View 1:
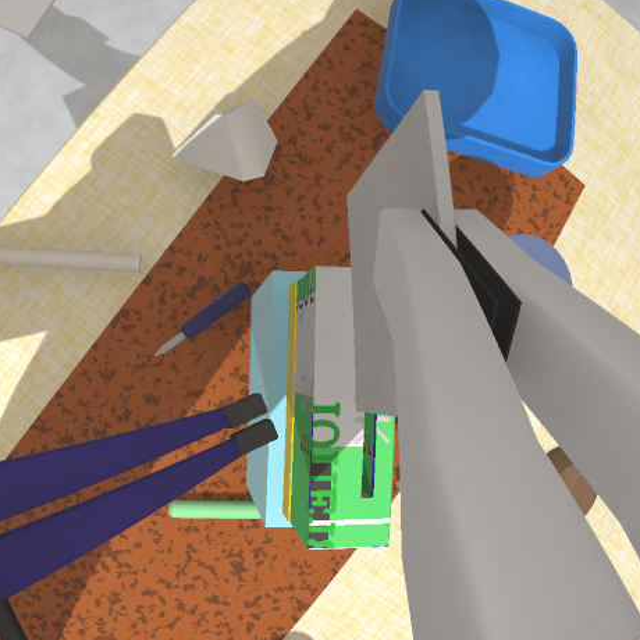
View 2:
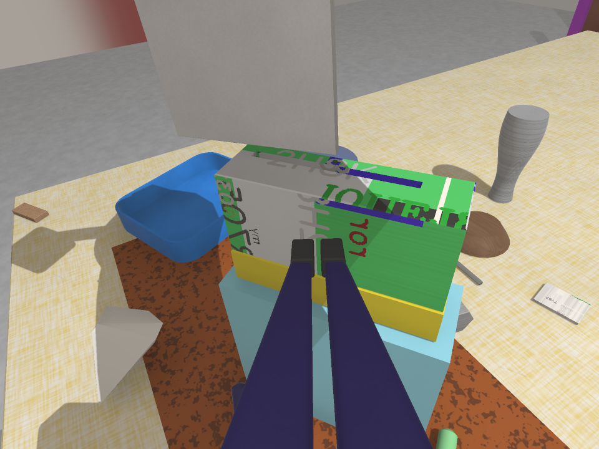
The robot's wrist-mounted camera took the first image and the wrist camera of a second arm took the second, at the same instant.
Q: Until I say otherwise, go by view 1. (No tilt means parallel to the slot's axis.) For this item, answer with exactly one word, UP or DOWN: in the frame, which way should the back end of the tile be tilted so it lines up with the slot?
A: DOWN
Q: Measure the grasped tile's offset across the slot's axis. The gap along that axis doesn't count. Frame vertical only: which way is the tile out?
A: Toward the top
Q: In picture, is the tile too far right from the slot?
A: No
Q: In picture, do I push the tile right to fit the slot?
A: Yes
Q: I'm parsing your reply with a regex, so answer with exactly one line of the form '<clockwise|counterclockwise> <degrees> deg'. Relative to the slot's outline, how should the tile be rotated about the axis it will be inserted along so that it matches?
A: clockwise 2 deg
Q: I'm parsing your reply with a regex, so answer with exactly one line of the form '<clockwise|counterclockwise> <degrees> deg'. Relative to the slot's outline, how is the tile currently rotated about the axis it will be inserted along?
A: counterclockwise 2 deg
